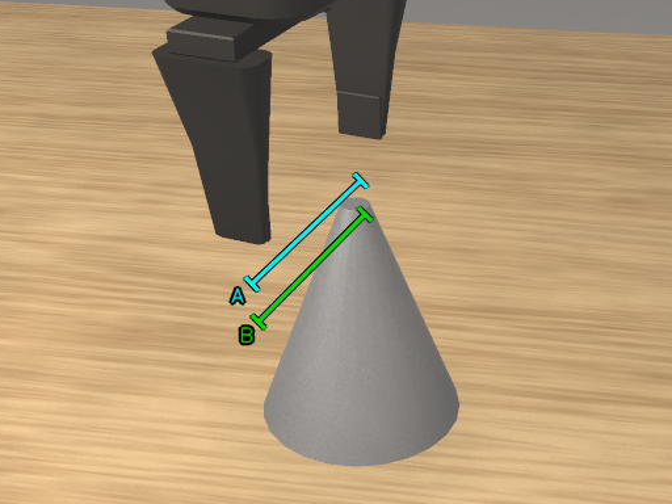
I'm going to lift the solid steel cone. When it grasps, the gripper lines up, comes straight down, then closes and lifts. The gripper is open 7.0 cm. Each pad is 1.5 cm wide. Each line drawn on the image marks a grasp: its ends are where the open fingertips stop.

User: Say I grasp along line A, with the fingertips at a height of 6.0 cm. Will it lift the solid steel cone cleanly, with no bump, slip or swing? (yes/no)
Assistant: no
